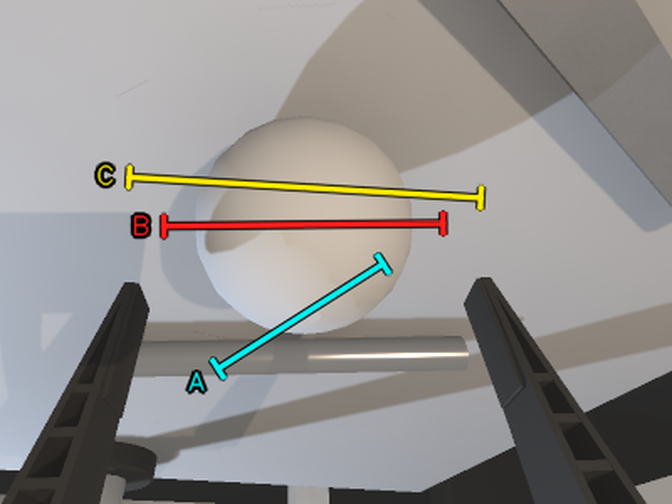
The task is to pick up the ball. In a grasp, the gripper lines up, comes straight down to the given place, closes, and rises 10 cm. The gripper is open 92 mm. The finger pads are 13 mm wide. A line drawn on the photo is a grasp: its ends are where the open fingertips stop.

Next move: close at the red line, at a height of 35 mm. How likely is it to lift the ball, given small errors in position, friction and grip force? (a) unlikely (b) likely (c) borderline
b
